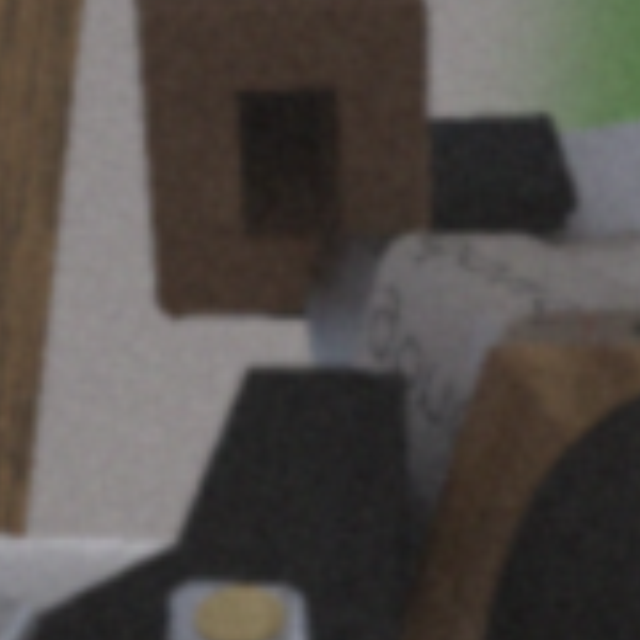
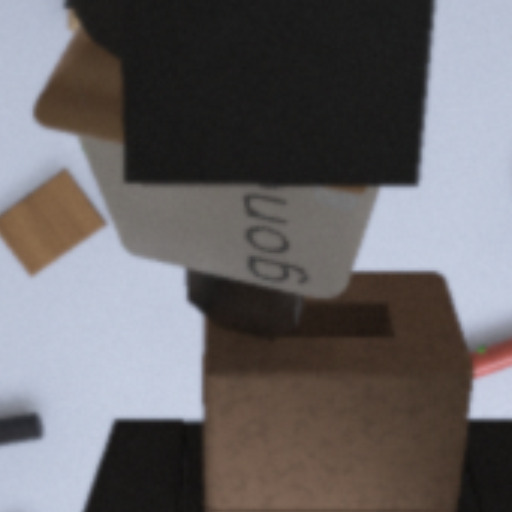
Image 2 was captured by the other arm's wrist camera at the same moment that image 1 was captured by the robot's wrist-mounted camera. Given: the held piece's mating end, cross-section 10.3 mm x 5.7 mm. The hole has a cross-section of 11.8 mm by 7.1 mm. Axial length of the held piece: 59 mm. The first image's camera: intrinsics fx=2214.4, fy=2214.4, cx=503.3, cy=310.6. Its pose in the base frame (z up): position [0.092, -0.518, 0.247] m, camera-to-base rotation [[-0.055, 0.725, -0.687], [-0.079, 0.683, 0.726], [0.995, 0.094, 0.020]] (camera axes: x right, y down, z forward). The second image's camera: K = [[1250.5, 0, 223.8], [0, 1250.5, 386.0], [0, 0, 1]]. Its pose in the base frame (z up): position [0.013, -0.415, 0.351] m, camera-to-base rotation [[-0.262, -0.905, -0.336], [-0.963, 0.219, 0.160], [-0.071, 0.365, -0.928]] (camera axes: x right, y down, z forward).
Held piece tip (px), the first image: (329, 265)
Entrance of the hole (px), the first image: (289, 165)
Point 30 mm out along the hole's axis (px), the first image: (331, 391)
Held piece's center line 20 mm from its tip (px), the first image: (471, 399)
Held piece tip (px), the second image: (250, 322)
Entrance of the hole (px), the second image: (331, 317)
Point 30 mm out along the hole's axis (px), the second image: (348, 11)
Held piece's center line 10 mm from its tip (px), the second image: (249, 255)
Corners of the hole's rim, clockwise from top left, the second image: (270, 300), (387, 300), (395, 336), (272, 336)
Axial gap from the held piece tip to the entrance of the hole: 1 mm
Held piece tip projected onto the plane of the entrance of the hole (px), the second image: (250, 331)
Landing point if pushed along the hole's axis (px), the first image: (328, 259)
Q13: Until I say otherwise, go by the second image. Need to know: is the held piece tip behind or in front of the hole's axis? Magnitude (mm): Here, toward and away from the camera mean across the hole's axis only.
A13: In front, 3 mm
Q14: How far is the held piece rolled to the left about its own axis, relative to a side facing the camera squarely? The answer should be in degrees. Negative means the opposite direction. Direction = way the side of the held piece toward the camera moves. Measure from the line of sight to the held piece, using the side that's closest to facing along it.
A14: 17
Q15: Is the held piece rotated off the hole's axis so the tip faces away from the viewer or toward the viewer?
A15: Away
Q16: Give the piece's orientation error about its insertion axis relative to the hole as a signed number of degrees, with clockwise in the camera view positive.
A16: 18°
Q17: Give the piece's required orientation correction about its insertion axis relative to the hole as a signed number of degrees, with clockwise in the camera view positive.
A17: -18°
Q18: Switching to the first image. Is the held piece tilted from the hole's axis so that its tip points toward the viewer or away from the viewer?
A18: Toward
